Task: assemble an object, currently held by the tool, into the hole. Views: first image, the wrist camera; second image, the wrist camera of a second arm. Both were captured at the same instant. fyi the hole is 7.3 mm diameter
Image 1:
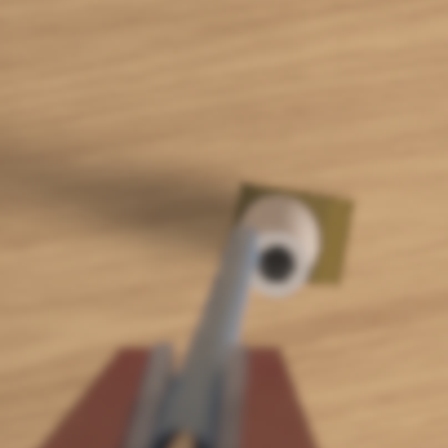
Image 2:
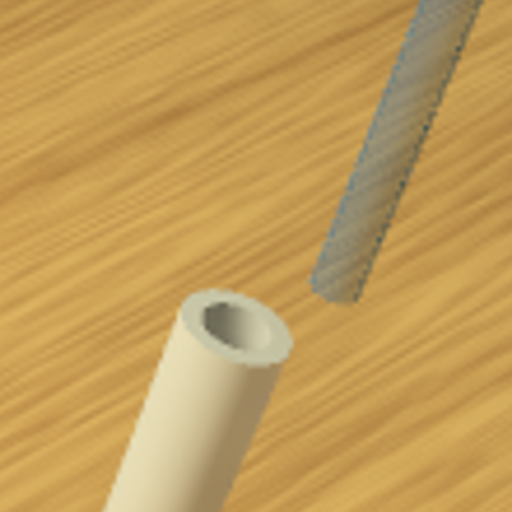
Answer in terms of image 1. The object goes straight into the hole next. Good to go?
Not yet. Swing the object's back end 2 deg toward the top of the picture, pivoting on its tip. Shift the object 5.4 mm to the right and 4.9 mm toward the bottom of the picture. Then guide it straight in.
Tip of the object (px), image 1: (244, 239)
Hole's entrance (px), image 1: (276, 264)
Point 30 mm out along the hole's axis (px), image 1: (275, 281)
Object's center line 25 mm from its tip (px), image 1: (239, 258)
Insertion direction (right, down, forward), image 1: [0.02, -0.04, 1.00]
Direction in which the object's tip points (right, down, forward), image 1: [0.03, -0.08, 1.00]
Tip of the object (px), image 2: (334, 289)
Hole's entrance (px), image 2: (236, 326)
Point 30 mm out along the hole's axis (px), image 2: (346, 54)
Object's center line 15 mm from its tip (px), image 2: (390, 151)
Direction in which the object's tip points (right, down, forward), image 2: [-0.29, 0.69, 0.67]
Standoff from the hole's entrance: 7.7 mm
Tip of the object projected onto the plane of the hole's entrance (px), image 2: (306, 352)
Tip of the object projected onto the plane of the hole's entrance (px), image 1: (245, 236)

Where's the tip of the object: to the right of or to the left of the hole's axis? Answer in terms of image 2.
Right

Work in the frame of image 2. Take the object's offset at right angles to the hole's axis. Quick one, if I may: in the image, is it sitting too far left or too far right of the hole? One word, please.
right
